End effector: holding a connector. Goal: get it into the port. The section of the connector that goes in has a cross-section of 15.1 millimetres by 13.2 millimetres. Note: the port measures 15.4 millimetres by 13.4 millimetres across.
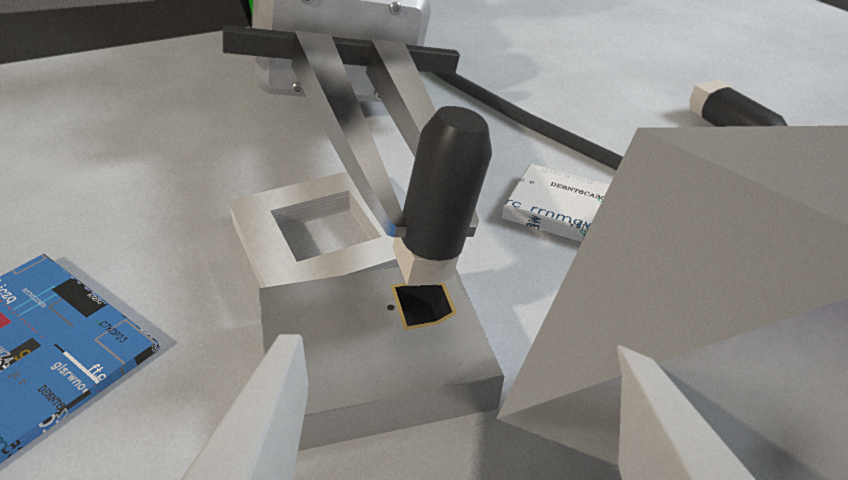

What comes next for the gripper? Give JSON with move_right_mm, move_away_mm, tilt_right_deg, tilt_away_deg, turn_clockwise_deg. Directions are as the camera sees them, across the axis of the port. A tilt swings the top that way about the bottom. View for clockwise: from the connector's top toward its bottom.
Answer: {"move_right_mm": 0.8, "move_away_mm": 0.1, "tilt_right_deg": -10, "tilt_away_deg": -4, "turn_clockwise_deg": 1}
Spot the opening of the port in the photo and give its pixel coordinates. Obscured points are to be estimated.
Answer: (424, 302)
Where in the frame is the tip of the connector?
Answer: (422, 266)
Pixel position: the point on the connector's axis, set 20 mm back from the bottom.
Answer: (439, 204)
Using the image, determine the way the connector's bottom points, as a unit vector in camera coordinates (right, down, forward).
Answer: [-0.21, 0.80, 0.57]
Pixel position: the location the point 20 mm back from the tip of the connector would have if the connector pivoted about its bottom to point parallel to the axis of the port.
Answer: (425, 205)
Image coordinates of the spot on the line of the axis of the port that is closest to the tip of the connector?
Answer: (425, 266)
